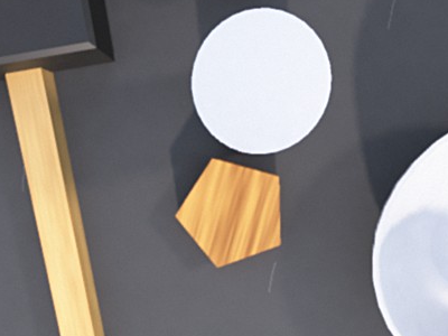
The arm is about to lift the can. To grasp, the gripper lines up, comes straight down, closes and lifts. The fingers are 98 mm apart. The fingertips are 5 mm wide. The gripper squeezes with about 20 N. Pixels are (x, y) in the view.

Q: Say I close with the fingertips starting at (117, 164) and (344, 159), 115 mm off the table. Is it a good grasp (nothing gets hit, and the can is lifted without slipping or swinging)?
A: No
